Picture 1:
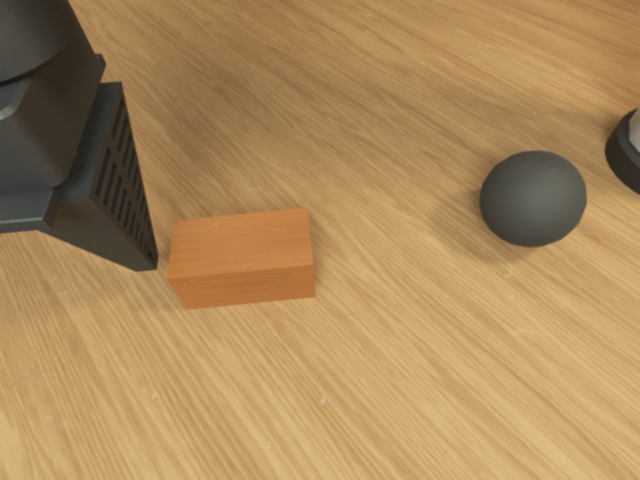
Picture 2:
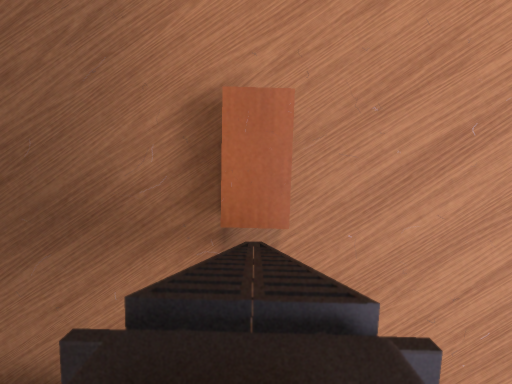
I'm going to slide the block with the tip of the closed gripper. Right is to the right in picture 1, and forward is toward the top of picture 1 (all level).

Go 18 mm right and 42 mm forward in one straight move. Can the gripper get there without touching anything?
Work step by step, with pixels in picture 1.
Path of the gripper's tip: (147, 263) to (192, 205)
Height above the table: 23 mm to 23 mm
After 21 mm, a finger hits the block at (173, 231).
Answer: No.
